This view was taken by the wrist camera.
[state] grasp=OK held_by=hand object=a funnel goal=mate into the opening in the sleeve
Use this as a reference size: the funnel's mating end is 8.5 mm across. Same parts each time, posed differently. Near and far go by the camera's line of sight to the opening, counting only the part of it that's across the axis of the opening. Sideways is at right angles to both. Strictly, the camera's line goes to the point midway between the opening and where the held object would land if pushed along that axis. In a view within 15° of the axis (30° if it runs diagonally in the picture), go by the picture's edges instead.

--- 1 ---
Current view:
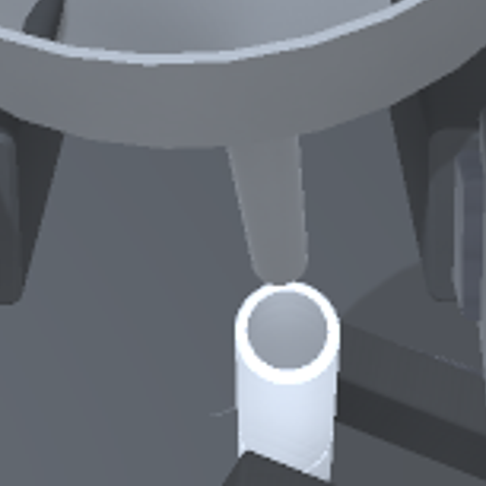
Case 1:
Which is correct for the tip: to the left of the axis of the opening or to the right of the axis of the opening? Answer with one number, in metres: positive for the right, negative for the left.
-0.0010
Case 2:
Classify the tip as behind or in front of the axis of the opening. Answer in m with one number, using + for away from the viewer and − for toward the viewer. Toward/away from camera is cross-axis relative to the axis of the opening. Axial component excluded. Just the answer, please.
0.0046
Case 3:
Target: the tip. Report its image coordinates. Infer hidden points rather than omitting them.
[279, 259]
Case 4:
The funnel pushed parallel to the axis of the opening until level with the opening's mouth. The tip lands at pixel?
[279, 293]

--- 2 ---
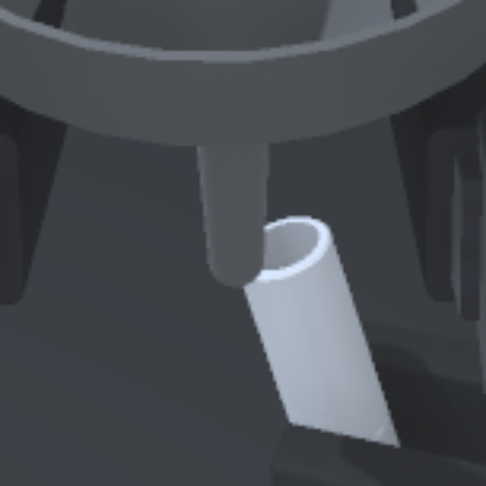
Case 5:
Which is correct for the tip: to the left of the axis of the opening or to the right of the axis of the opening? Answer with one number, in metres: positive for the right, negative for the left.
-0.0061
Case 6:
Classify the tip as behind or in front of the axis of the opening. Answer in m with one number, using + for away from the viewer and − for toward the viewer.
-0.0100
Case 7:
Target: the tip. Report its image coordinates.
[236, 260]
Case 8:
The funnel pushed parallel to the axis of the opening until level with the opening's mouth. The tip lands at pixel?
[251, 305]

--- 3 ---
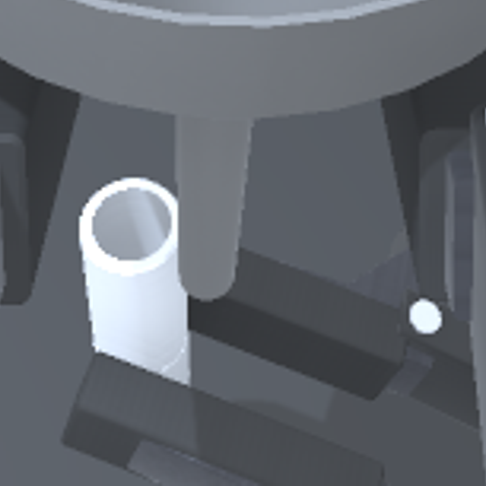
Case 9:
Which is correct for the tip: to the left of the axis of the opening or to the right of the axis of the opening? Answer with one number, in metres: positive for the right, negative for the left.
0.0089
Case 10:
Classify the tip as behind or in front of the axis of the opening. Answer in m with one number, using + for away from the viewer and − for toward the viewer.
-0.0076
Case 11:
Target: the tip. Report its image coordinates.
[206, 273]
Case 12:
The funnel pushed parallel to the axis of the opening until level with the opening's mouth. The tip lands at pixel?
[206, 274]

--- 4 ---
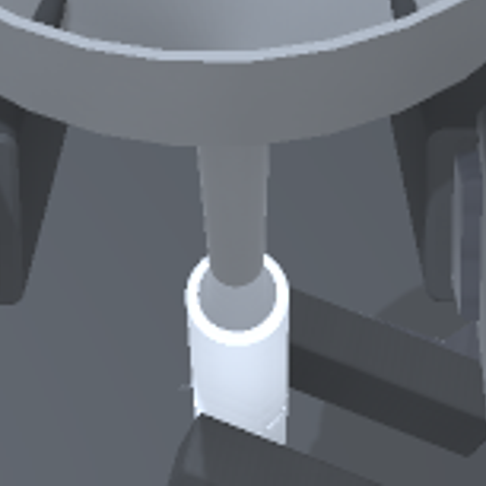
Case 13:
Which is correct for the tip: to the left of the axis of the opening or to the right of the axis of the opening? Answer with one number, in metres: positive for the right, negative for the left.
0.0000
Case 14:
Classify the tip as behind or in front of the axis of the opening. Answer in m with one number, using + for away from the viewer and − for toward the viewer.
0.0000
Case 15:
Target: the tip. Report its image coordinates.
[236, 260]
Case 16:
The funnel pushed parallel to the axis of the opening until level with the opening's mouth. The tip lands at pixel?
[237, 292]

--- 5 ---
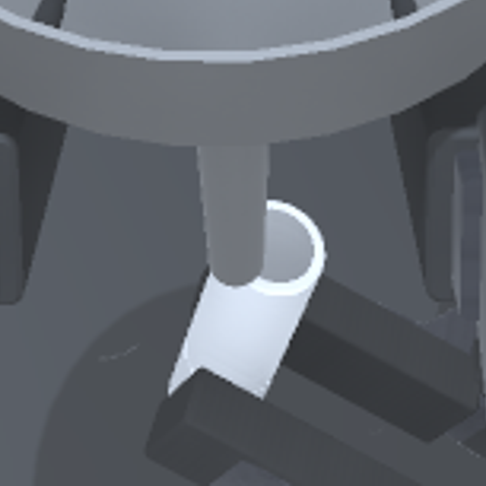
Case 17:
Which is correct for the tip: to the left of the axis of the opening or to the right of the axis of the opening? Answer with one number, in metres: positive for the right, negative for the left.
-0.0038
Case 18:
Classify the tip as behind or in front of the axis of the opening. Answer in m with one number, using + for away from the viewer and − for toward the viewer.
-0.0053
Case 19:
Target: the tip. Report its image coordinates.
[236, 260]
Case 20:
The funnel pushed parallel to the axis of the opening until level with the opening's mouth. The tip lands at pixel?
[233, 268]

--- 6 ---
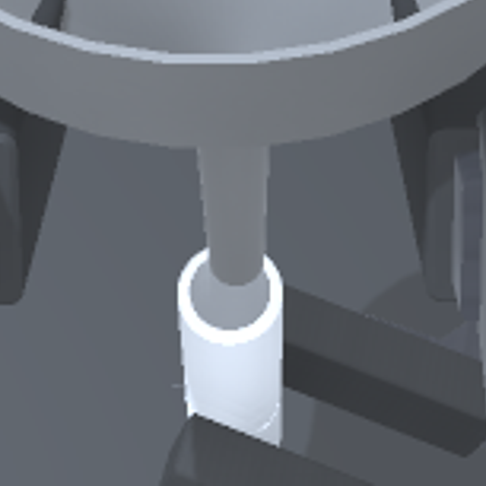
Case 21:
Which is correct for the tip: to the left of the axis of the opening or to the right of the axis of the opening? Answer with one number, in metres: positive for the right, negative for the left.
0.0009
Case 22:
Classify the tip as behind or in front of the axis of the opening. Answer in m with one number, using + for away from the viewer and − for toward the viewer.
0.0020
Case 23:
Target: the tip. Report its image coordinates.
[236, 259]
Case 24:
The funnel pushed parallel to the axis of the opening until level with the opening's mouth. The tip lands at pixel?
[236, 274]

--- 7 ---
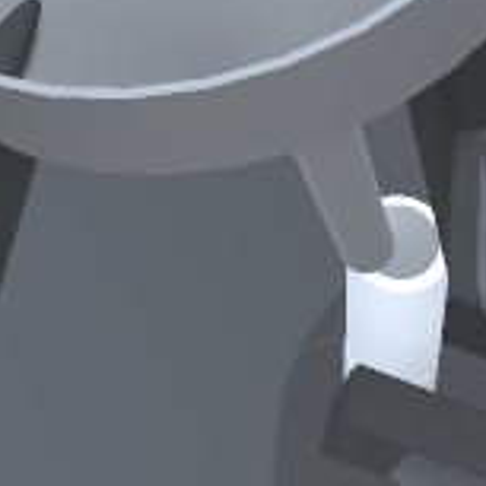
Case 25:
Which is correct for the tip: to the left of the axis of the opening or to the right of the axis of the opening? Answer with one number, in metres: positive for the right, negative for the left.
-0.0040
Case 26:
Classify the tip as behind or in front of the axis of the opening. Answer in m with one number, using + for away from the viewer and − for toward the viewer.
-0.0034
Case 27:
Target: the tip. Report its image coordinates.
[367, 246]
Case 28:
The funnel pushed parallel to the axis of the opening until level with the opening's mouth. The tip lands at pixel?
[366, 263]

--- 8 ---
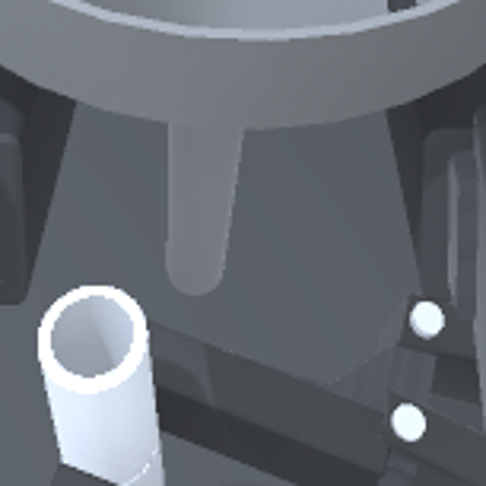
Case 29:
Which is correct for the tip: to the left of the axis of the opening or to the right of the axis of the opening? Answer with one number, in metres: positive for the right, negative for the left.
0.0132
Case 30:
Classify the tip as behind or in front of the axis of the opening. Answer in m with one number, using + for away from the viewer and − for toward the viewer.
0.0049
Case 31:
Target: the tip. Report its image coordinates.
[195, 268]
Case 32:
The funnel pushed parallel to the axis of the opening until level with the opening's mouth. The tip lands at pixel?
[195, 279]
